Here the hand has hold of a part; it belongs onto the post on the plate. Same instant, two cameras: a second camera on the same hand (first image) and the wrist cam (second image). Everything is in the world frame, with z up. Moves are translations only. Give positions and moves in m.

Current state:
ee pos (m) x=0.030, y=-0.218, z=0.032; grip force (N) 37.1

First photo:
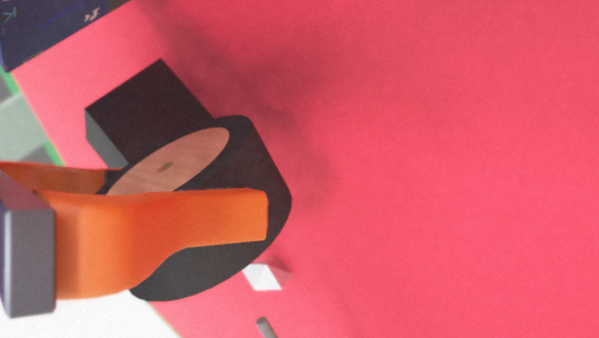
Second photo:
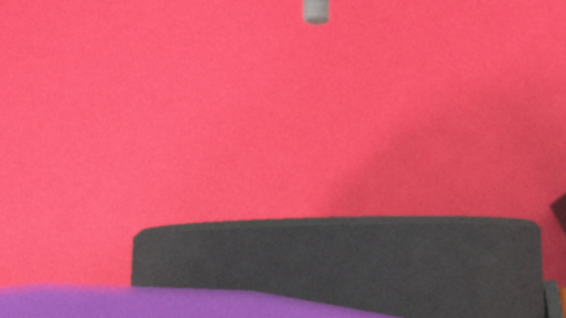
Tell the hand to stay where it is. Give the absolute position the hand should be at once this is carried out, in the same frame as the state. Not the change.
x=0.030, y=-0.218, z=0.032
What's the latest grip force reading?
37.1 N
